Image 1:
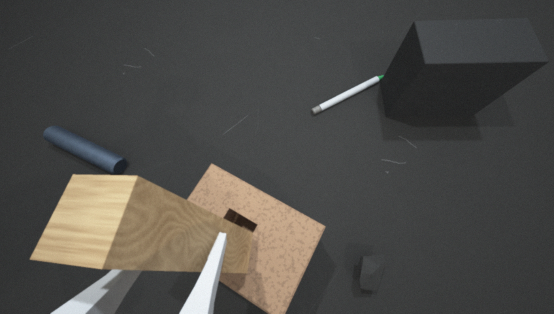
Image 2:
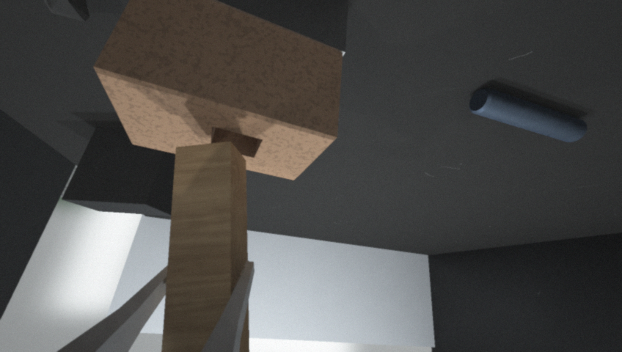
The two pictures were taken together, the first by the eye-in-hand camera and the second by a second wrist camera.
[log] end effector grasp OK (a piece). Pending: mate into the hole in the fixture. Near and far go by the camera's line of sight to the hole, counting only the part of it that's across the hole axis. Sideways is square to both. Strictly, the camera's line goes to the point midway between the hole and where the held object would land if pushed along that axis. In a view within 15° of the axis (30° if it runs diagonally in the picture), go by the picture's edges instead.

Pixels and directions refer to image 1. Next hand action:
Swing the piece's back end 10 degrees right and 6 degrees down in the image, pivoting on its tip. Turn it 24 degrees clockwise, as seen from its back end. Shift the piece 2.7 mm left and 11.8 mm up in the image. Then slide it straight in.
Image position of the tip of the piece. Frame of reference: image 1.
(232, 250)
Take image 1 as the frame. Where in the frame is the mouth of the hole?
(234, 231)
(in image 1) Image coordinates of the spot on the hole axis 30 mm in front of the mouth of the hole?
(222, 229)
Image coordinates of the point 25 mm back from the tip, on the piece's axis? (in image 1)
(214, 246)
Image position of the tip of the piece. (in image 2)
(214, 154)
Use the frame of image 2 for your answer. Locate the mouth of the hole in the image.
(235, 143)
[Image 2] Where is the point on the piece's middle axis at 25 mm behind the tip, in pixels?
(212, 208)
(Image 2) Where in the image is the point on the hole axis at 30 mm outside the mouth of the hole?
(222, 200)
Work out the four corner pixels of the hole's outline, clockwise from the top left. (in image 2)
(212, 126), (262, 139), (254, 157), (210, 147)
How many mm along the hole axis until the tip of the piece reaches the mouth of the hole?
12.2 mm
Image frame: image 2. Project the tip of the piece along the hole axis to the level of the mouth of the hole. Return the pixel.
(220, 131)
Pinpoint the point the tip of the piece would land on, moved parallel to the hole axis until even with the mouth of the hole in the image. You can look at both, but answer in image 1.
(237, 250)
